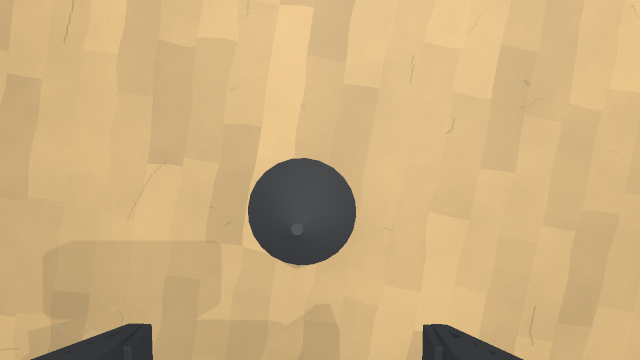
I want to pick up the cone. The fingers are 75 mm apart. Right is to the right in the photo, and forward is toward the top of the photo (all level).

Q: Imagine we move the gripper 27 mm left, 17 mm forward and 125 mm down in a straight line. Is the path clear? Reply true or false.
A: false
